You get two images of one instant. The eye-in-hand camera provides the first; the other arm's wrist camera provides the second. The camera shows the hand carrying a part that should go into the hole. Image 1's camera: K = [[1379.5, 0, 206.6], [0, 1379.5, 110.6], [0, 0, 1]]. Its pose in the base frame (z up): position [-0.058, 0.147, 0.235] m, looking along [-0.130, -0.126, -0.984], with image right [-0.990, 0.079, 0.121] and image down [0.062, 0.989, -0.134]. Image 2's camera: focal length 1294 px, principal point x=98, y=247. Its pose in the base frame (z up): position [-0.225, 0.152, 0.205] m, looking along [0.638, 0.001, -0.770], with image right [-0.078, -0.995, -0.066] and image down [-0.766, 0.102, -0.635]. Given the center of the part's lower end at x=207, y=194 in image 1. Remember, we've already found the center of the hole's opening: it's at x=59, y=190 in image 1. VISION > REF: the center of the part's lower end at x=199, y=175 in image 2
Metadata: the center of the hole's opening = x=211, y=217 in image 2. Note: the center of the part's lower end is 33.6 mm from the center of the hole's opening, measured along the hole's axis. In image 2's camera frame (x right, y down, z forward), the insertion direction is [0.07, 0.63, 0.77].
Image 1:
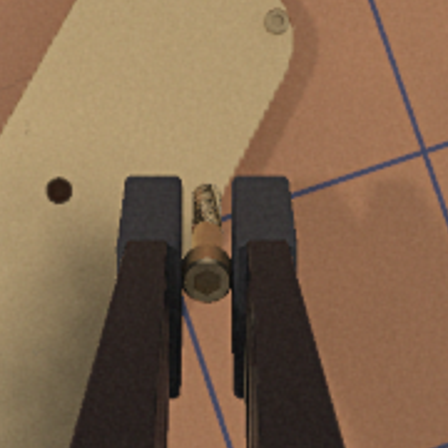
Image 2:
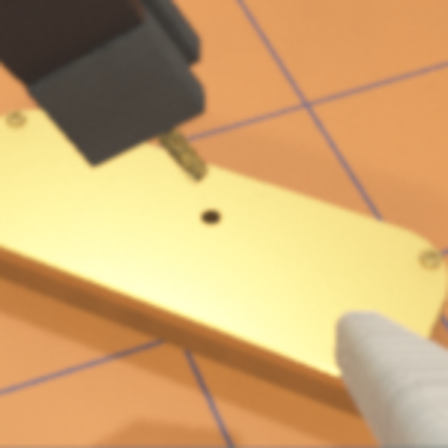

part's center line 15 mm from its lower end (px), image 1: x=207, y=245
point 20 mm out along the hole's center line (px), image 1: x=61, y=179
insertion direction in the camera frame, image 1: [-0.12, 0.13, 0.98]
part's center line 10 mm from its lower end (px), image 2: x=167, y=135
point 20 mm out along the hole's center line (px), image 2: x=211, y=145
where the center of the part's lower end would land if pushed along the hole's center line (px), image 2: x=200, y=298
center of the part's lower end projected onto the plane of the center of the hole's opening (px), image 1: x=181, y=210
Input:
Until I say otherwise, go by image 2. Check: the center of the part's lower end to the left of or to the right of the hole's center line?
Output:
left
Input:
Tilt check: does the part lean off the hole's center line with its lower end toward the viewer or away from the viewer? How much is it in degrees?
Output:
5° toward
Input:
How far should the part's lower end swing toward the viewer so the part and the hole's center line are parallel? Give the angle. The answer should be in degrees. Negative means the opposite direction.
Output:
-5
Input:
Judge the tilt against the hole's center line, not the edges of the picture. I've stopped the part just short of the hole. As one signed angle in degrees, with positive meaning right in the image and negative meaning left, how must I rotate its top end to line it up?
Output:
30°
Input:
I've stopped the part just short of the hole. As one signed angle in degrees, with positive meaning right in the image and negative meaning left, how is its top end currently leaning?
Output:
-30°
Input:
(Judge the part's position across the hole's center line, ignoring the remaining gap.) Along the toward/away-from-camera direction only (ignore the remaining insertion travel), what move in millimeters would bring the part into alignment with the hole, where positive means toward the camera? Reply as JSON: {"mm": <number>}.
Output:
{"mm": -19.8}
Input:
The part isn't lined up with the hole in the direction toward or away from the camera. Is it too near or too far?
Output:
Too near
